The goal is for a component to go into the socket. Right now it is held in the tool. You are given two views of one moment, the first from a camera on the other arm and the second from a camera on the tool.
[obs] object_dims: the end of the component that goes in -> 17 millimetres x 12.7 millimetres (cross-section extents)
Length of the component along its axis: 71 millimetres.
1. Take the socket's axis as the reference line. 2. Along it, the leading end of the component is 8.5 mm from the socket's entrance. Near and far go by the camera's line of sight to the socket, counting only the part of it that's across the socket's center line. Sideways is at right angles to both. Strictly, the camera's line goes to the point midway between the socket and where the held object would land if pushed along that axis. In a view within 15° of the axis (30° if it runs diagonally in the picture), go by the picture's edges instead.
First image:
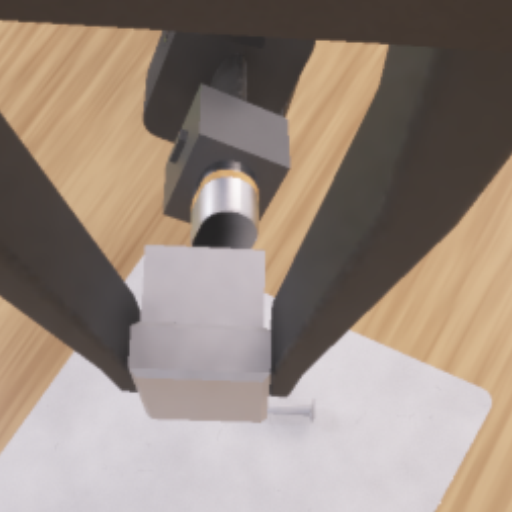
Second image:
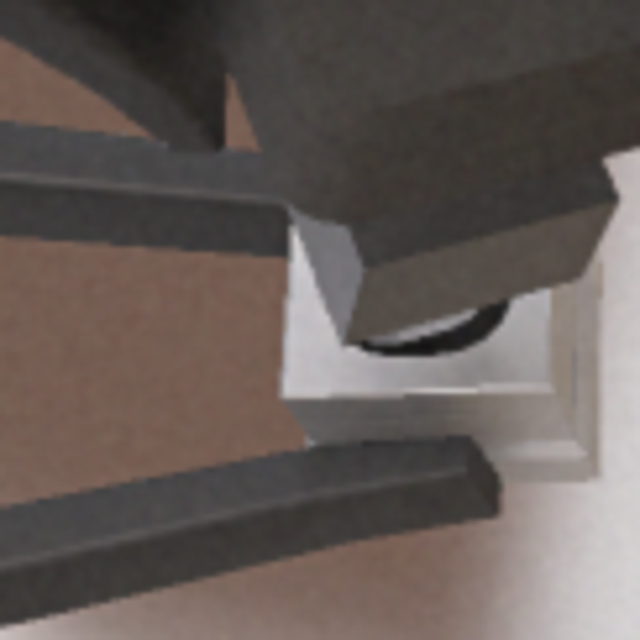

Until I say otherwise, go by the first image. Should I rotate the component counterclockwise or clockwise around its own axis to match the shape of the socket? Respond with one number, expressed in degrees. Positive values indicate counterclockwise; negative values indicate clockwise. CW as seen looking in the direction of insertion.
-23
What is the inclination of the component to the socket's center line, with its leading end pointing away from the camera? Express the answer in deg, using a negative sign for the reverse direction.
-19
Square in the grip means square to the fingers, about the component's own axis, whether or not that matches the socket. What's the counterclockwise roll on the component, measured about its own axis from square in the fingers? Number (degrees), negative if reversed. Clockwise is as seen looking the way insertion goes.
23
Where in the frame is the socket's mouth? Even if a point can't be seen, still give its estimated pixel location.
[208, 277]
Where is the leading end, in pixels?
[224, 240]
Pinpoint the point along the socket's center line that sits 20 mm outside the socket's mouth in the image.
[212, 189]
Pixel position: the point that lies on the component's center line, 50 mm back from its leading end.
[225, 92]
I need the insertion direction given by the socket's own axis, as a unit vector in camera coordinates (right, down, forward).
[-0.01, 0.98, -0.22]
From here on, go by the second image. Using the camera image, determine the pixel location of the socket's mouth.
[420, 286]
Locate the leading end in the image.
[402, 281]
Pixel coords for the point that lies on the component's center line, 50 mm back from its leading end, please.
[488, 18]
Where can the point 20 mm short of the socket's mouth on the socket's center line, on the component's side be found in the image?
[377, 203]
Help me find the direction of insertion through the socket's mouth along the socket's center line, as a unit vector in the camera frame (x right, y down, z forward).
[0.03, 0.38, 0.93]
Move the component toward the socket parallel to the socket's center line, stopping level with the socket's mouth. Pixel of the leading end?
[419, 313]
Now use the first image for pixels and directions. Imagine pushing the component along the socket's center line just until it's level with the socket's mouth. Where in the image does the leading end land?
[223, 278]
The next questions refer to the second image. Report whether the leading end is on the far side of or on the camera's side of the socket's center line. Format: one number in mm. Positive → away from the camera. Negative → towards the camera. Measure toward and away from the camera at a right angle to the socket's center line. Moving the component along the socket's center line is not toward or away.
-3
